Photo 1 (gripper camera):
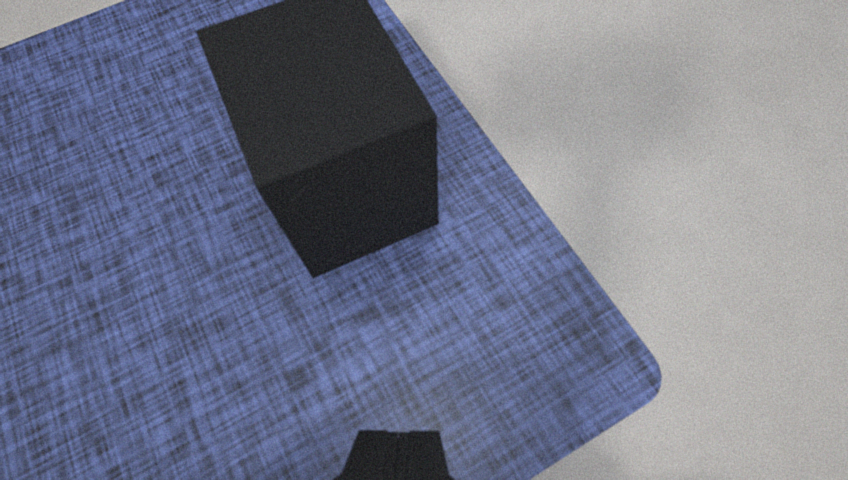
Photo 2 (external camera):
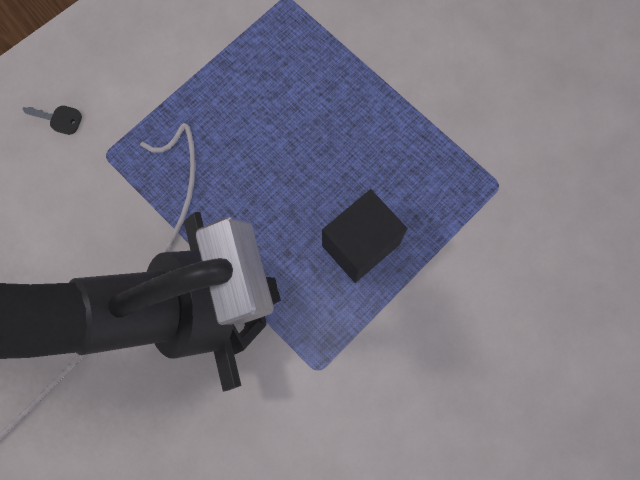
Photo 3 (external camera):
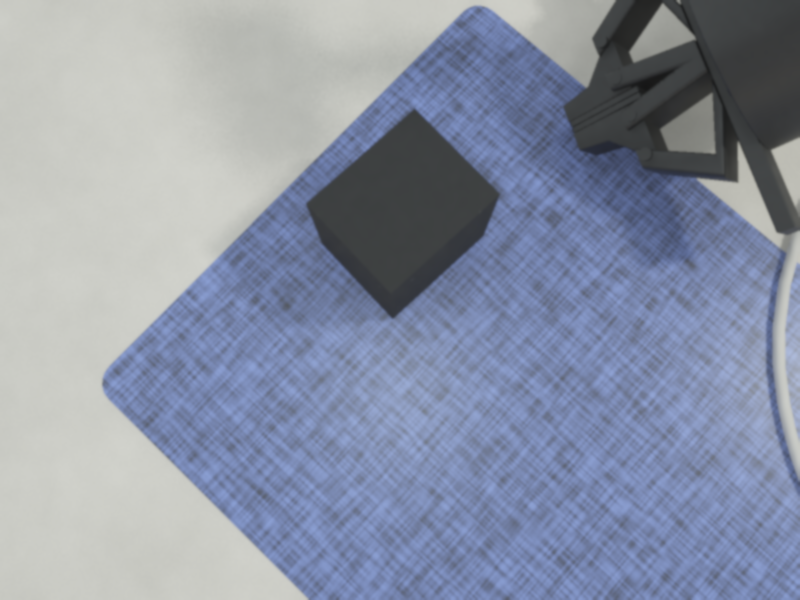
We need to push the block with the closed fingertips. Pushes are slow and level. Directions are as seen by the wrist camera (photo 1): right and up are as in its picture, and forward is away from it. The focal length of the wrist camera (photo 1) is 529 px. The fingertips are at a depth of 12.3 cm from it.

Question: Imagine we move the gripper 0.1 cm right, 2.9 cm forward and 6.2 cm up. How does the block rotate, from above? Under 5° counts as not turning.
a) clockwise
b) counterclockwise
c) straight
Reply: b

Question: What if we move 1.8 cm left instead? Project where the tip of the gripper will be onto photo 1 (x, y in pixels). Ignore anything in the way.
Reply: (324, 457)

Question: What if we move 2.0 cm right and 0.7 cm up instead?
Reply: (486, 427)
